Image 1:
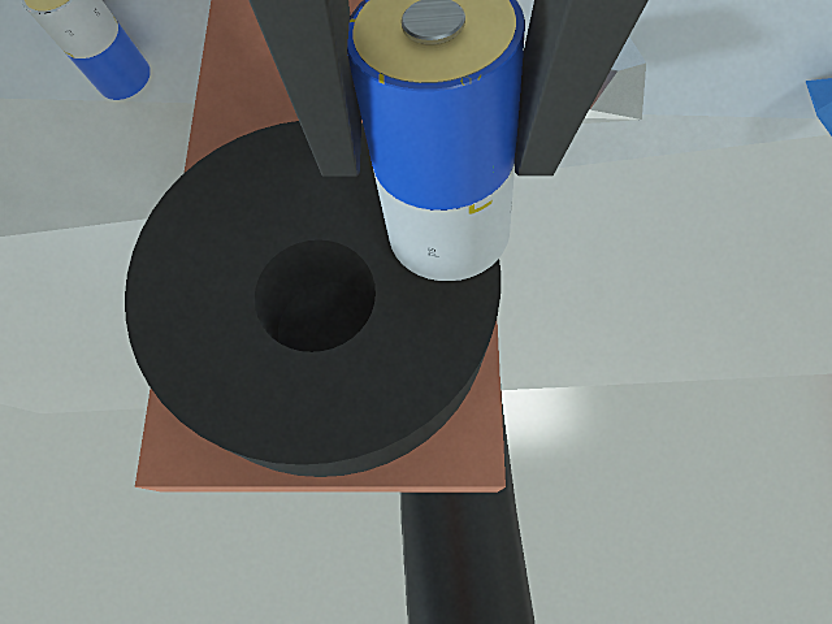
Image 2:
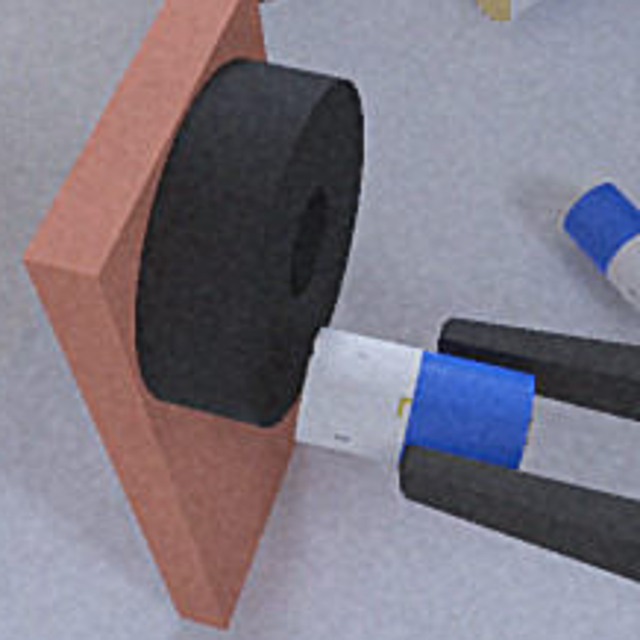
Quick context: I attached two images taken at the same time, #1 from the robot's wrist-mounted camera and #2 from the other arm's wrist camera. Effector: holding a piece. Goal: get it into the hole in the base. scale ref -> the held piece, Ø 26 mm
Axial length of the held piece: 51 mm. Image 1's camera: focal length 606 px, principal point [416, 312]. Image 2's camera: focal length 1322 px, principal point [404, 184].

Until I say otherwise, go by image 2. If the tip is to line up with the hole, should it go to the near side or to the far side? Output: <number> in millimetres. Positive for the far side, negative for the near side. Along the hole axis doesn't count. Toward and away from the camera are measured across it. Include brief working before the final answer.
Image 2: tip at [307, 382], hole at [309, 242]
Image 1: tip at [449, 230], hole at [315, 294]
Let g be the gap along the axis, d the offset away from image 2's camera, and s the offset downward in image 2
s ≈ 31.3 mm
In image 2 it looks 6.9 mm out along the axis: 0.97 g + 0.24 d - 0.01 s = 6.9
In image 1 it looks 2.1 mm out along the axis: 0.41 g + 0.91 d + 0.09 s = 2.1
Solving: g = 8.6 mm, d = -4.7 mm
So: 4.7

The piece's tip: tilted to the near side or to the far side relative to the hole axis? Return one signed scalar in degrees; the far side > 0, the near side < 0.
-9

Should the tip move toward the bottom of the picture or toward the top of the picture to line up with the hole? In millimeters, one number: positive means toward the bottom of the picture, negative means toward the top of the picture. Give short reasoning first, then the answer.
Tip at [307, 382], hole at [309, 242]
Gap along the axis ≈ 8.7 mm
Pushed straight in, it lands at [271, 373]
Its miss has a component of 136.2 px toward the bottom of the picture
Scale that way ≈ 4.36 px/mm
Offset = 136.2 / 4.36 = 31.2 mm
So: -31.2
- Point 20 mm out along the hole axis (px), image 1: [298, 254]
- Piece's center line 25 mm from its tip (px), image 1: [442, 148]
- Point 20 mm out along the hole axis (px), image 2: [390, 261]
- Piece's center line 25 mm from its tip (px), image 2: [414, 407]
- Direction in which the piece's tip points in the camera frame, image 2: [-0.98, -0.22, 0.02]
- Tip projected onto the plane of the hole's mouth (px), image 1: [447, 248]
